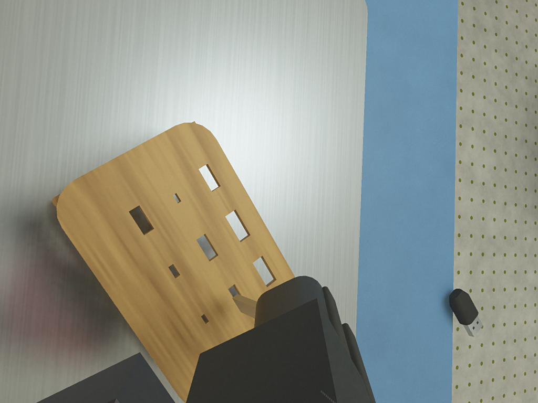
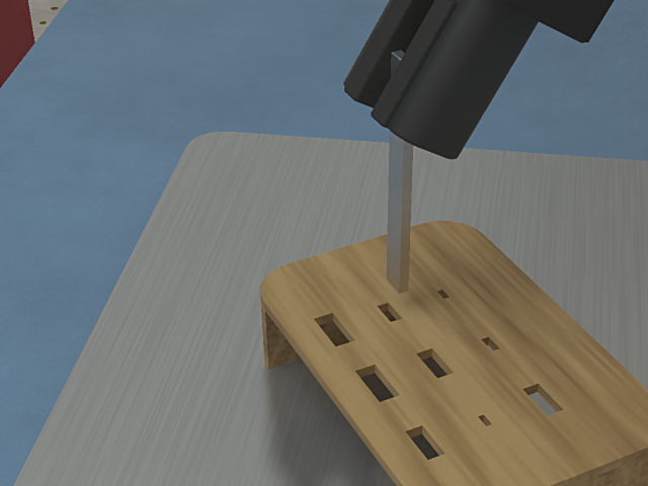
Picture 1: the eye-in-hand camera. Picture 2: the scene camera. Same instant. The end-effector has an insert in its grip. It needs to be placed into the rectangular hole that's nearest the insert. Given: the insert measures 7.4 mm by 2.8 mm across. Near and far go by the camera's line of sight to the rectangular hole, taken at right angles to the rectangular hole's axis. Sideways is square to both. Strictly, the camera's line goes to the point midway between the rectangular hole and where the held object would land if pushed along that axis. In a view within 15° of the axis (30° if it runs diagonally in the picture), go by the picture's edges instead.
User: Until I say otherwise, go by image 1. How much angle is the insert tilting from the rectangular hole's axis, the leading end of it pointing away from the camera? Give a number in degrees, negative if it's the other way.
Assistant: 0.7
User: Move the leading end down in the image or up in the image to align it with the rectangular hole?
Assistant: up
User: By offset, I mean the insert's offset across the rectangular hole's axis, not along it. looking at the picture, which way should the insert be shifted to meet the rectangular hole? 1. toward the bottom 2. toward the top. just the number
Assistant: 2
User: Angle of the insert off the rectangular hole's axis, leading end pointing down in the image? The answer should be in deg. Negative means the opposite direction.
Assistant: -0.4
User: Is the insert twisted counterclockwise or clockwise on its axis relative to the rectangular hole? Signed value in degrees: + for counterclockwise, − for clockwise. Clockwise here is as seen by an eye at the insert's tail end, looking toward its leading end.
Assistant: 0.0
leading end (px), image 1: (238, 302)
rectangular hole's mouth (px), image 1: (236, 294)
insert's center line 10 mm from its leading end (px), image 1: (248, 307)
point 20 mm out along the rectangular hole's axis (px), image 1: (256, 301)
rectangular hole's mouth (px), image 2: (389, 311)
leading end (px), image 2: (397, 285)
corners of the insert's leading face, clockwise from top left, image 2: (386, 280), (395, 277), (408, 291), (399, 294)
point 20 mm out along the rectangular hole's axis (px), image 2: (390, 251)
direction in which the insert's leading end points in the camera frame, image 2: [0.01, 0.82, 0.57]
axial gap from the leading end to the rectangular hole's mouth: 7.1 mm
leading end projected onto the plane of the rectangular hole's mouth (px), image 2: (397, 306)
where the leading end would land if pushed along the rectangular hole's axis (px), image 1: (232, 300)
